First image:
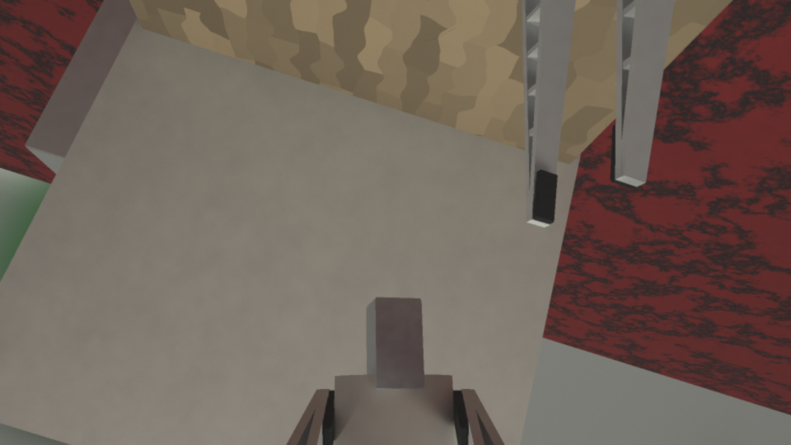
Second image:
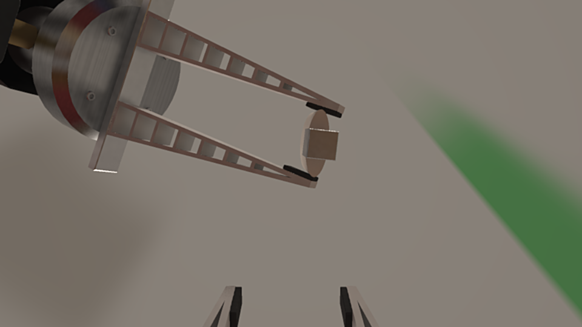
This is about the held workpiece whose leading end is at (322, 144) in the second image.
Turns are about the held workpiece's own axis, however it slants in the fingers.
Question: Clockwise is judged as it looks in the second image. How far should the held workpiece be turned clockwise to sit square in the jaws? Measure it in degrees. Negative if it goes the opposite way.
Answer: 14
